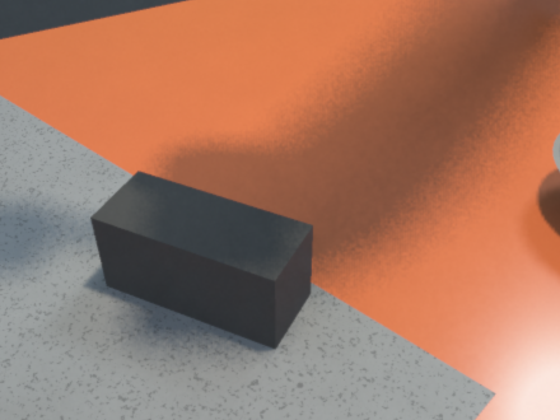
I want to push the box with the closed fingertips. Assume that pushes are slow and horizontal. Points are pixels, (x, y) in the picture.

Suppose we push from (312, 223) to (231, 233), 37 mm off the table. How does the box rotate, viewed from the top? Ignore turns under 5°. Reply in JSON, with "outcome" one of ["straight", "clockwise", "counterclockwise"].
{"outcome": "clockwise"}
